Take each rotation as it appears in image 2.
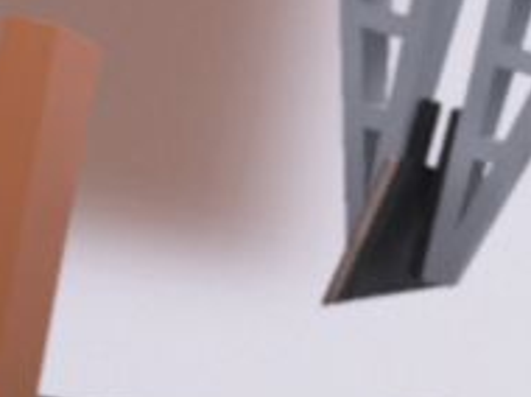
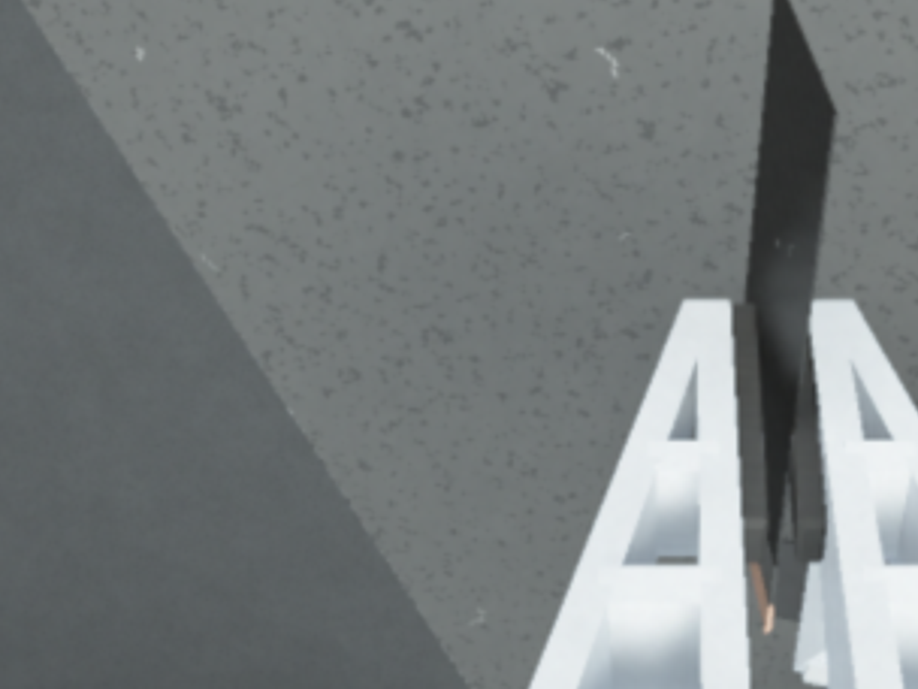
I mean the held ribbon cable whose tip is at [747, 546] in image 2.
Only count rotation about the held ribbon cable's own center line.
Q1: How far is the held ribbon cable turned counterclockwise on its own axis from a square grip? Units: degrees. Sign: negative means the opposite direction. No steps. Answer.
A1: 9
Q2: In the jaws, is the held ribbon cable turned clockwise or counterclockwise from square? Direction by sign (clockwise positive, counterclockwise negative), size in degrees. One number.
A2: -9
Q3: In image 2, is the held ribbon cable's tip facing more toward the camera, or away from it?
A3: away
